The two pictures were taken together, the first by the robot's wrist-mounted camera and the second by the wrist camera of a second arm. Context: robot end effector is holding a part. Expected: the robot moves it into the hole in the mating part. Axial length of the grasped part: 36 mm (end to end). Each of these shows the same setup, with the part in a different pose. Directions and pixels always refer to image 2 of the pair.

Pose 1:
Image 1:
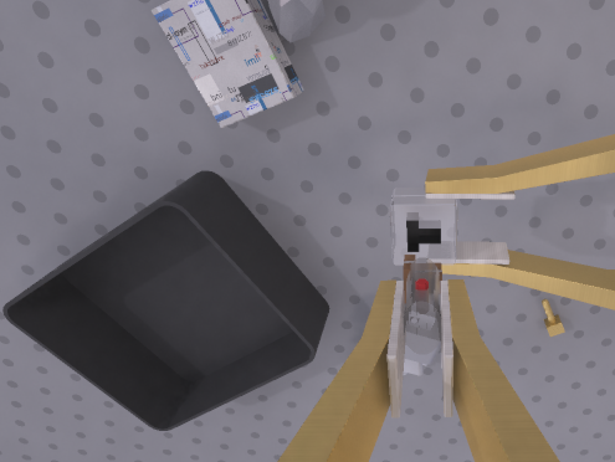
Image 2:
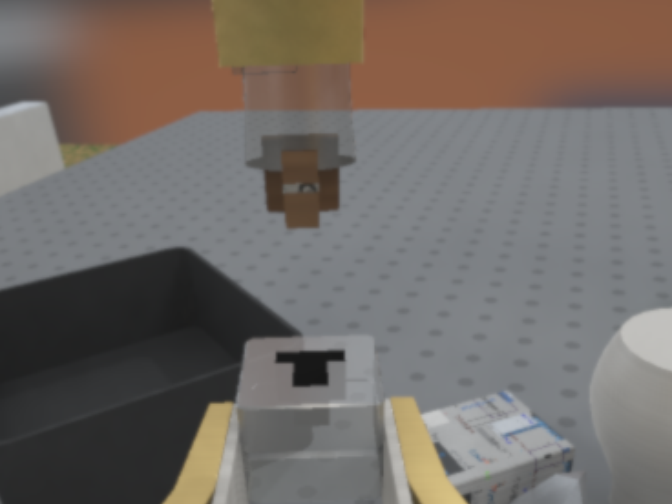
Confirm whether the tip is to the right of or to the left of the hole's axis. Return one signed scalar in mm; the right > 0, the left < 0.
0.0
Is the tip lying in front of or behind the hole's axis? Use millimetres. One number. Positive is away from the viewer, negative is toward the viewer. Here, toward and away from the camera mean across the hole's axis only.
0.0
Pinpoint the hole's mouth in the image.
(310, 367)
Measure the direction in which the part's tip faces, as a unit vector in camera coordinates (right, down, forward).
[0.02, 0.83, 0.56]

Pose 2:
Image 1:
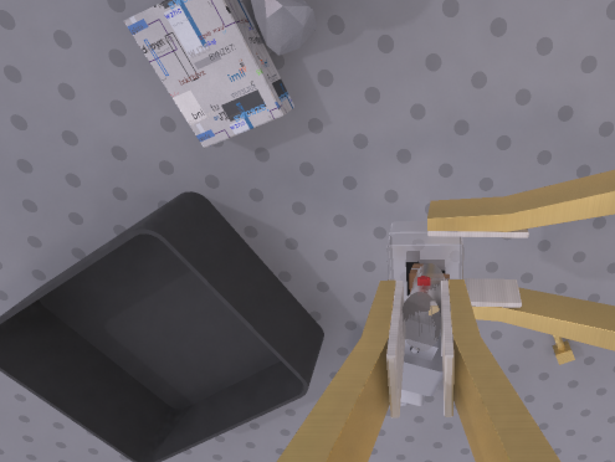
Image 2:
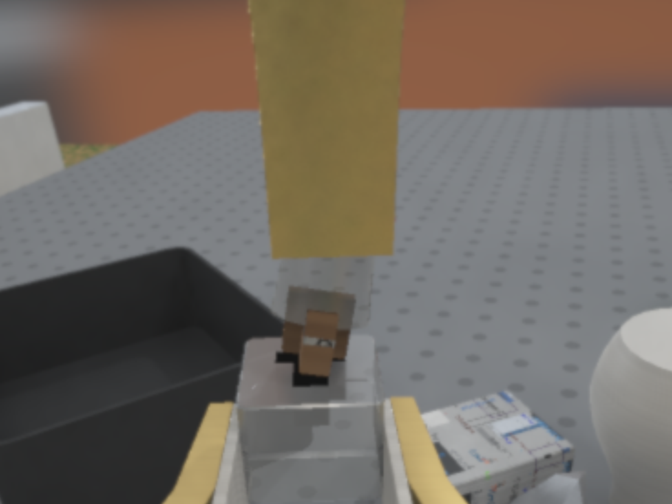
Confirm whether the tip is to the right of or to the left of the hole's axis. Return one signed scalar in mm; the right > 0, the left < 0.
0.7
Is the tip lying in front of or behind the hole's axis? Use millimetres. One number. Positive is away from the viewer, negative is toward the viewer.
-2.2
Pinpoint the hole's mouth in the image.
(310, 367)
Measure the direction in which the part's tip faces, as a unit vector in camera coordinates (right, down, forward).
[-0.15, 0.87, 0.47]

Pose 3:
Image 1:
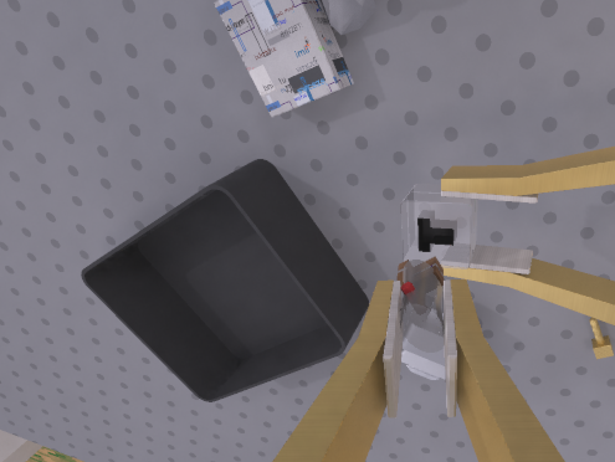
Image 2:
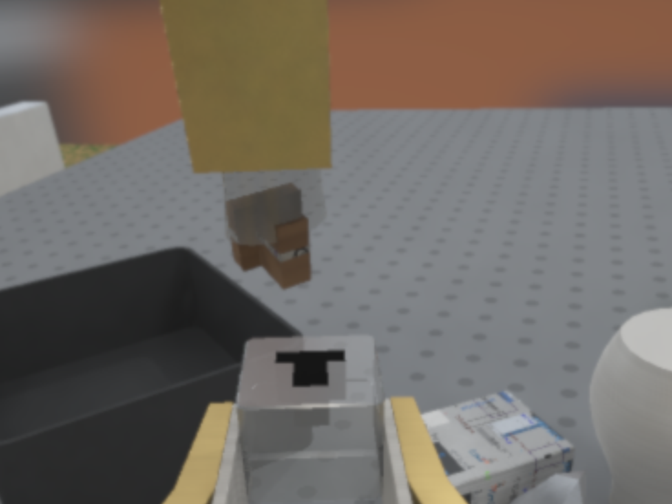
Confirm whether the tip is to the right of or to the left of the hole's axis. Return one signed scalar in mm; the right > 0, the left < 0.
-4.4
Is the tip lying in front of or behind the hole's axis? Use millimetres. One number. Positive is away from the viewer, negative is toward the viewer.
0.8
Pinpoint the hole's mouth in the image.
(310, 367)
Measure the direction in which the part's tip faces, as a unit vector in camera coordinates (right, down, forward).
[0.02, 0.70, 0.71]

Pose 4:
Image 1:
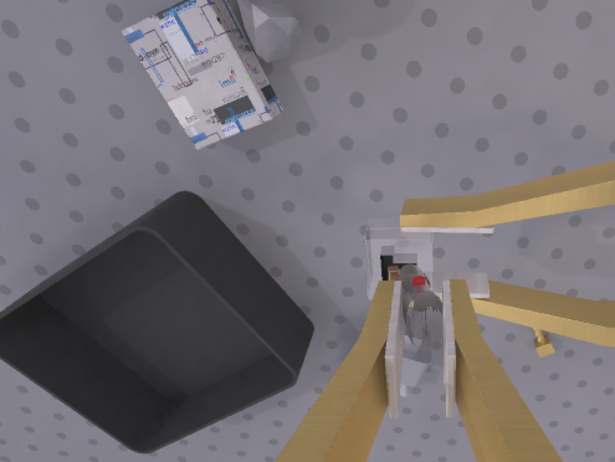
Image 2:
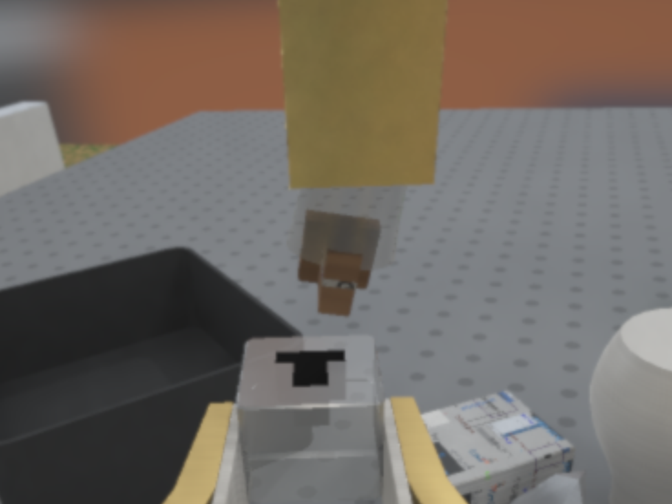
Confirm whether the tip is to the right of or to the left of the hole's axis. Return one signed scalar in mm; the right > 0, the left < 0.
4.6
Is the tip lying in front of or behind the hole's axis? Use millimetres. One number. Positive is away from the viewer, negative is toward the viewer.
-3.7
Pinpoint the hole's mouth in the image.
(310, 367)
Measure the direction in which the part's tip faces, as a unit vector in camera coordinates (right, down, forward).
[-0.16, 0.69, 0.70]

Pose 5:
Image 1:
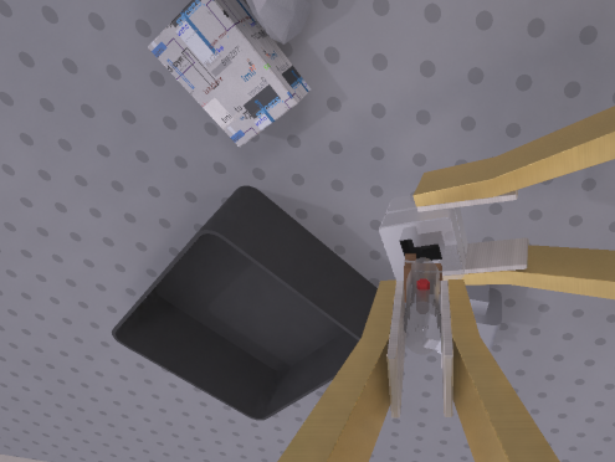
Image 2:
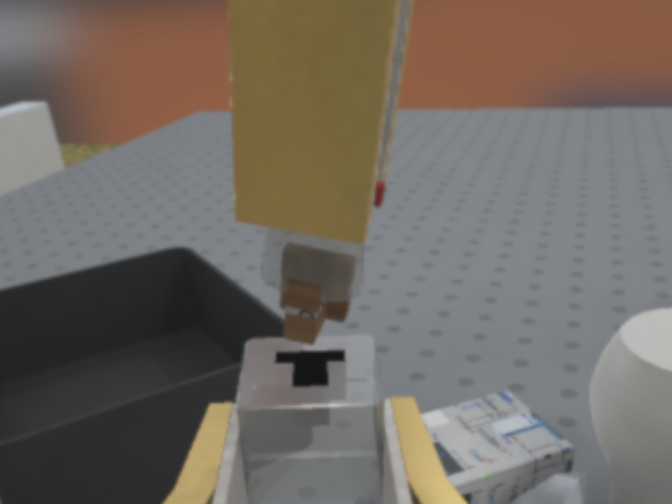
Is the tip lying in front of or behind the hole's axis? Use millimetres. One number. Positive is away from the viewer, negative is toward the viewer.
-1.9
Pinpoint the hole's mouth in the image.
(310, 367)
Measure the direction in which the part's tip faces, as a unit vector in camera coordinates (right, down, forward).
[-0.09, 0.72, 0.68]

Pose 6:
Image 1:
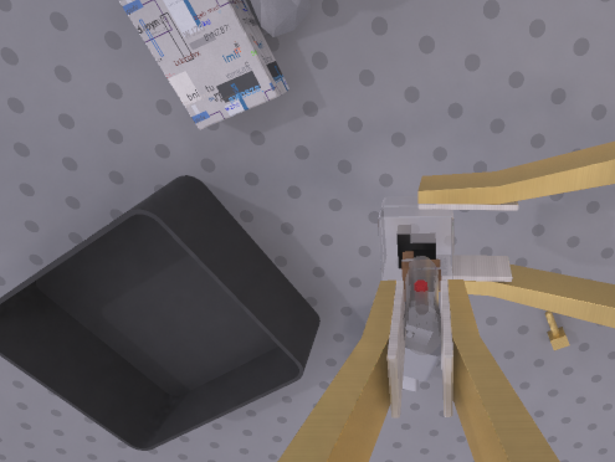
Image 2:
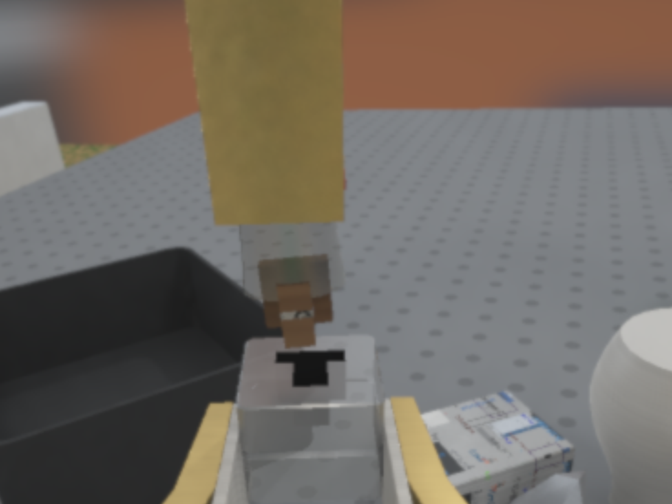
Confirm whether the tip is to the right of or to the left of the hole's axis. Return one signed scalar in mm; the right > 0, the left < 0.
-1.5
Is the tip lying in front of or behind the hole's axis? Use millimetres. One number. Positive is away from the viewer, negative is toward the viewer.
-2.0
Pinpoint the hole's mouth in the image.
(310, 367)
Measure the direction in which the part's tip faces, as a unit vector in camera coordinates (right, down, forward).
[0.08, 0.82, 0.57]
